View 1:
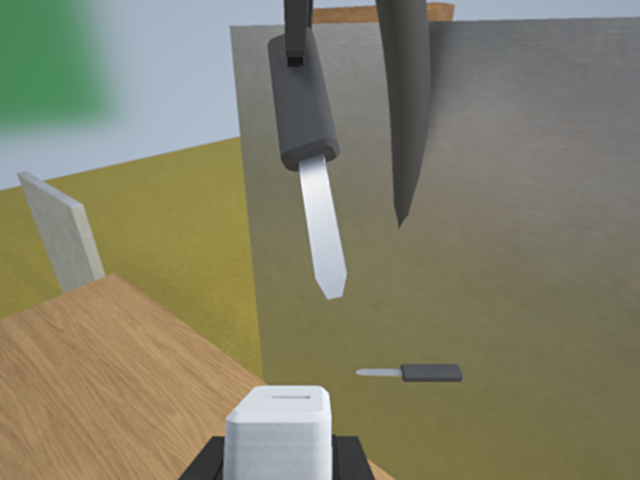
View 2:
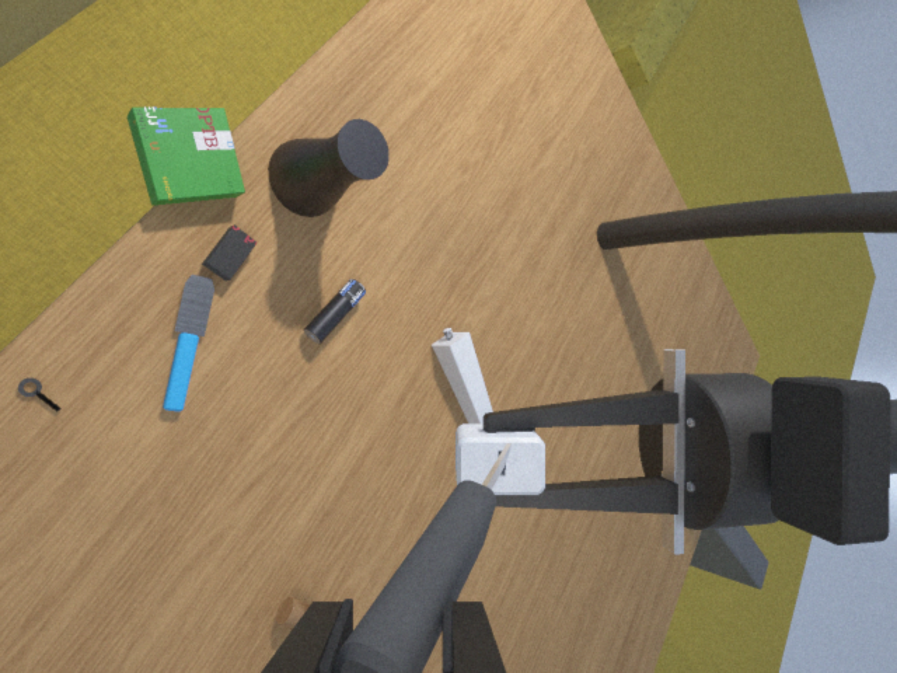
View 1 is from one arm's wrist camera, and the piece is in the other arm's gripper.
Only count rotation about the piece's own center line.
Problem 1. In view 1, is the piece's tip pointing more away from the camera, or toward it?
Toward
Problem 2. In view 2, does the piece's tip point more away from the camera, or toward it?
Away
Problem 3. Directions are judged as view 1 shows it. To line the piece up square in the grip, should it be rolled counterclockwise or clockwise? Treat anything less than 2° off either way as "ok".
Clockwise
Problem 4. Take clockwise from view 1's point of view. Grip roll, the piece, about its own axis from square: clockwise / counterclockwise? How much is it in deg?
Counterclockwise, 15°
